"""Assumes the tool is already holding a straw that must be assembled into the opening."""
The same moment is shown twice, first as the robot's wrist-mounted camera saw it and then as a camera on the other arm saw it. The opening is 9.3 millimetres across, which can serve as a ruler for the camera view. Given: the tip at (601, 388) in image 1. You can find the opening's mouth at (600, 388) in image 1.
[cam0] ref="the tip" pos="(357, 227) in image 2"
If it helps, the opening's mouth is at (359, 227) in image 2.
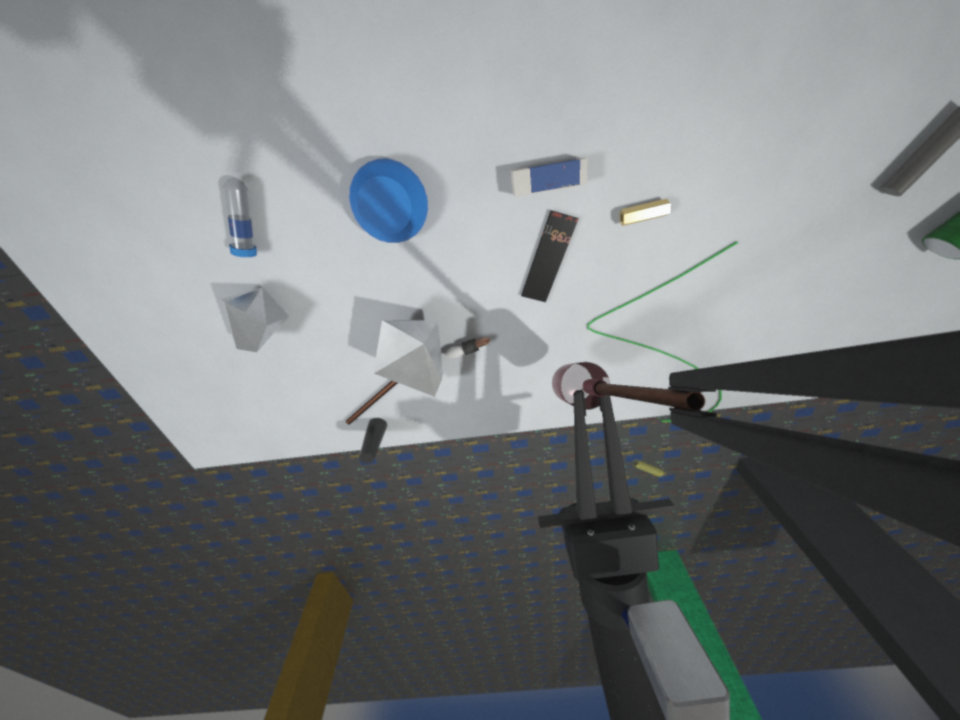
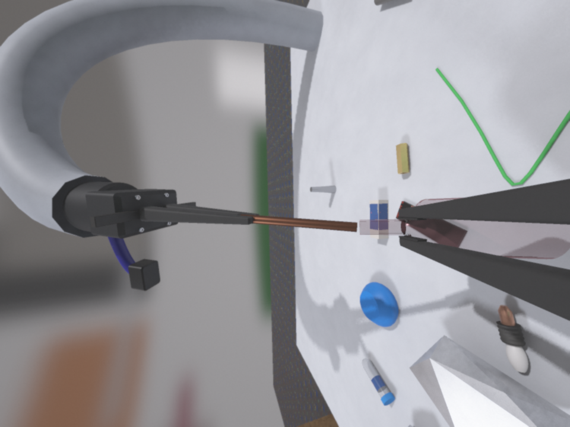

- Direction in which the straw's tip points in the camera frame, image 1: [-0.01, 0.04, 1.00]
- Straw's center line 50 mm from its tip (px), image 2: (296, 222)
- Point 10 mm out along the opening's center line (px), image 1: (604, 389)
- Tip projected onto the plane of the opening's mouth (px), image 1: (600, 388)
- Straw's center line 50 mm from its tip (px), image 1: (634, 392)
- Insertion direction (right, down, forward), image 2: [0.95, -0.03, -0.30]
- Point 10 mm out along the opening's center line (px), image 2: (346, 227)

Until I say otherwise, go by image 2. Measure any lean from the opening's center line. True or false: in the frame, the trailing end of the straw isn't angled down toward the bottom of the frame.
True
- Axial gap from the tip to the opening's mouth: 2.0 mm

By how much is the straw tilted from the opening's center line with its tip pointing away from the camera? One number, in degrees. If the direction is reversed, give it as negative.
+1
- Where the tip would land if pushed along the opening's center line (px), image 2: (359, 227)

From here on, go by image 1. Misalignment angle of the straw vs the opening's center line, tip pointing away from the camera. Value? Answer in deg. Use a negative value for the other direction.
-5

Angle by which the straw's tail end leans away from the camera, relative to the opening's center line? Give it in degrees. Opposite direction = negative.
+5
